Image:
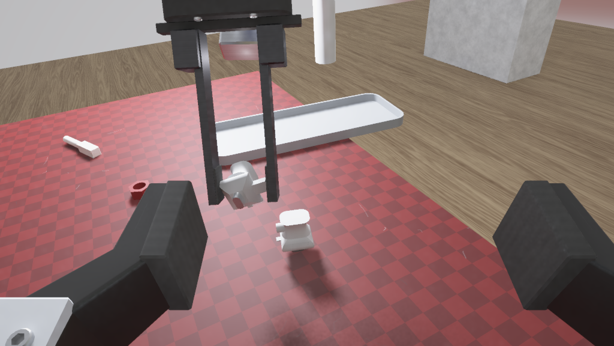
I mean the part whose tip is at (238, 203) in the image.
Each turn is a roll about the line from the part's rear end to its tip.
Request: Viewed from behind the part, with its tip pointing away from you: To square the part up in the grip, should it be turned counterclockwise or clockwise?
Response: Counterclockwise
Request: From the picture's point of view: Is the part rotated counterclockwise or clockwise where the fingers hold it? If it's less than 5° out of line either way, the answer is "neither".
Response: Counterclockwise
